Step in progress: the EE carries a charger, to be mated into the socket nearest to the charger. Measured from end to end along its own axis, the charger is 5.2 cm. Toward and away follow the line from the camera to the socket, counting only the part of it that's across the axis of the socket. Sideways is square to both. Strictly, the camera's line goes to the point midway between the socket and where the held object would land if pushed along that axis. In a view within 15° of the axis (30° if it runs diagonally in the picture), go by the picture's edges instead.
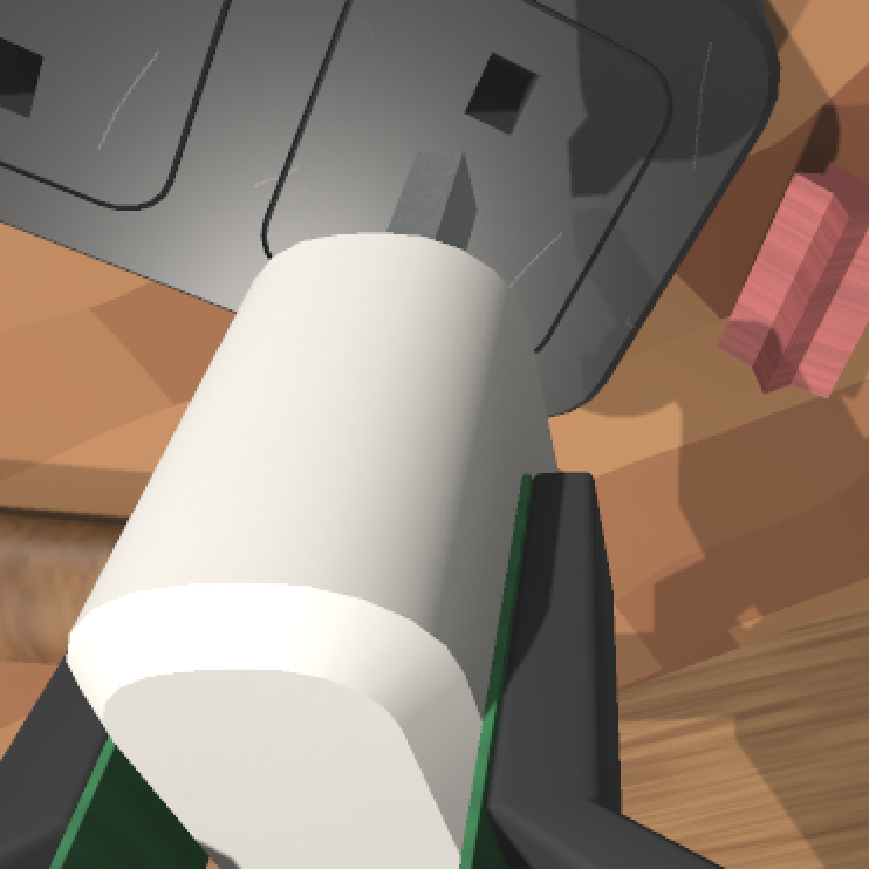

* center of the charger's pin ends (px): (472, 276)
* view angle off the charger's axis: 40°
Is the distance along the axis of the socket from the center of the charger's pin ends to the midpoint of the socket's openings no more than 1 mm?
no
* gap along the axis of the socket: 20.2 mm
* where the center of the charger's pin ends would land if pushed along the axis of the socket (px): (500, 184)
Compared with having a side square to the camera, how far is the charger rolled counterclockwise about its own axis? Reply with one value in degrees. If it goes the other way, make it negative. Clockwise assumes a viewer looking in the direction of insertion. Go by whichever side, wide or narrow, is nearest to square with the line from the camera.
22
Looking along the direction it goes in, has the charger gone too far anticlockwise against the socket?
Yes
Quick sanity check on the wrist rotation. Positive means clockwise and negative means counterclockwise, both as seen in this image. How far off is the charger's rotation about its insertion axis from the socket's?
-32°
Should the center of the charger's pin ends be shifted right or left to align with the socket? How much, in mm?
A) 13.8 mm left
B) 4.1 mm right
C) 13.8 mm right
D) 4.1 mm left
D
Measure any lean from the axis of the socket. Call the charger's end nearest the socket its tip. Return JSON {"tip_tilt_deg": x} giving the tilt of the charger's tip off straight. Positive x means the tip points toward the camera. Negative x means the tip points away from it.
{"tip_tilt_deg": 8}
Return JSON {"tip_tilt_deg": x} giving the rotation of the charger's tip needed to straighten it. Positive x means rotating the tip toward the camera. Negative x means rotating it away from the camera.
{"tip_tilt_deg": -8}
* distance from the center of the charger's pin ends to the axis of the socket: 4.2 mm
